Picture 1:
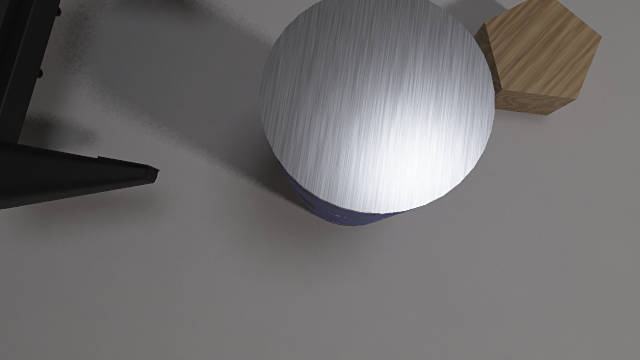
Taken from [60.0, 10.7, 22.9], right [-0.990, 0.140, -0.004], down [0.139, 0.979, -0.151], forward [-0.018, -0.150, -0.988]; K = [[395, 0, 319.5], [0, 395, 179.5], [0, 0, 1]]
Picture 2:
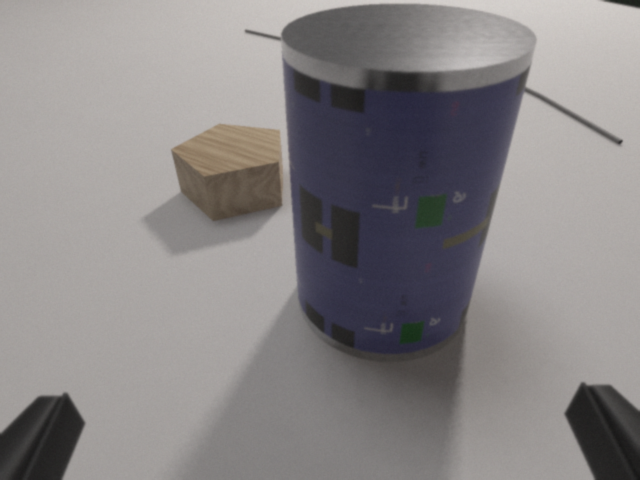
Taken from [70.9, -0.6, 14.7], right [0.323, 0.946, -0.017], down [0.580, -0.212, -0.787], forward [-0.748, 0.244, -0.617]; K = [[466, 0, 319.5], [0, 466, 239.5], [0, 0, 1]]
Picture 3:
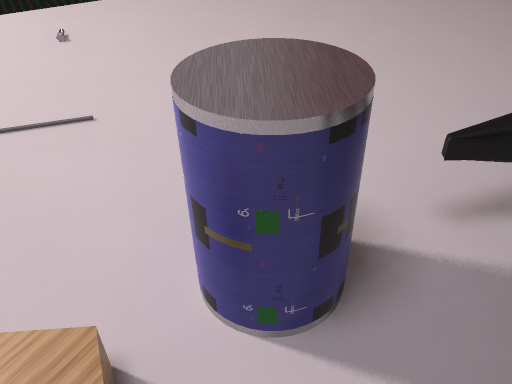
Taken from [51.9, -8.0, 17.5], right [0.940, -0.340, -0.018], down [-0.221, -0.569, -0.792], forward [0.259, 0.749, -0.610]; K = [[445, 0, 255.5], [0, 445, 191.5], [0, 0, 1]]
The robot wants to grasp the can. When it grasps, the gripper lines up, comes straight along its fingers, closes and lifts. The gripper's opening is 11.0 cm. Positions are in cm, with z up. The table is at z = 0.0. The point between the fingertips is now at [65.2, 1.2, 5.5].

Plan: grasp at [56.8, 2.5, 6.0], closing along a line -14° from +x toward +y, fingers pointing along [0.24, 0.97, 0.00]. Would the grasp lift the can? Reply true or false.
false
